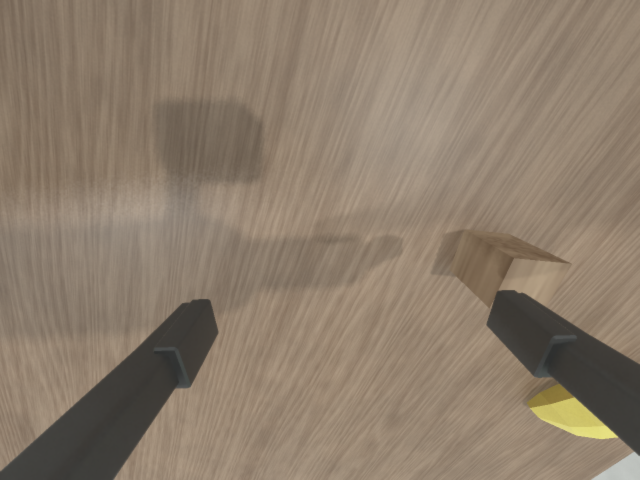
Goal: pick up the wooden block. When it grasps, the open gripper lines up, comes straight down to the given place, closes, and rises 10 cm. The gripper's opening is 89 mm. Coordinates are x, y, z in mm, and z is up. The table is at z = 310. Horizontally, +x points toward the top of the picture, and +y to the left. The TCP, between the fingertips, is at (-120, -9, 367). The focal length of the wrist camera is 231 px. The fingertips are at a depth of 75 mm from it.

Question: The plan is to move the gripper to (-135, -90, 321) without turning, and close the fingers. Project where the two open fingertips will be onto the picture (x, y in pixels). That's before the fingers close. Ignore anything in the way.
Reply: (407, 277) and (573, 272)

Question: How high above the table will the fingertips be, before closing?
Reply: 11 mm

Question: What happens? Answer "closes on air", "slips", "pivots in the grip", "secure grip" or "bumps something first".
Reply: secure grip
